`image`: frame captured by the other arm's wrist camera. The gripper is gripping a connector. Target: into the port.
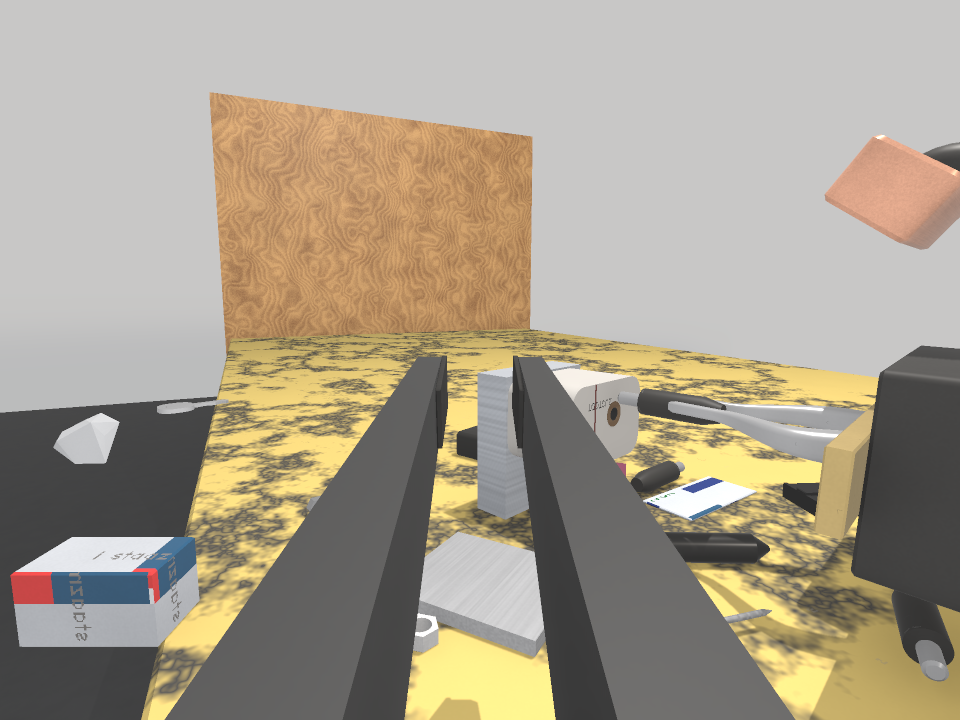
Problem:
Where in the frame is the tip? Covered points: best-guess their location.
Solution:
(619, 397)
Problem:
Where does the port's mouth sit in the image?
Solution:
(613, 413)
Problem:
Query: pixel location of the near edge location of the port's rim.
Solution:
(610, 413)
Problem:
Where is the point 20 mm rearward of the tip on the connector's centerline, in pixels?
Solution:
(664, 404)
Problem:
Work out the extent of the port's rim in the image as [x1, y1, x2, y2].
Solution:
[610, 407, 617, 420]
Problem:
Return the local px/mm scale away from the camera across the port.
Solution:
1.2
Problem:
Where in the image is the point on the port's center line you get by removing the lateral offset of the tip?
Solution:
(618, 414)
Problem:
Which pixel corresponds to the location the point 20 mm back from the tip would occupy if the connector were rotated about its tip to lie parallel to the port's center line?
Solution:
(664, 404)
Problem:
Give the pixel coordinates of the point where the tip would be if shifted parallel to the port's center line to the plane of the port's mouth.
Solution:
(615, 396)
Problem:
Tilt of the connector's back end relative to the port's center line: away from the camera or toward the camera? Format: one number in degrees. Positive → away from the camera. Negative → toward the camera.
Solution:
0
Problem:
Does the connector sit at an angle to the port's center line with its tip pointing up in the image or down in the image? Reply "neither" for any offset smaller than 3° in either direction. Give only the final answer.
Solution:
neither
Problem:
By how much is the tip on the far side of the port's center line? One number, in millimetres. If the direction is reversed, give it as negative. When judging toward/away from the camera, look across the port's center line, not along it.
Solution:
-1
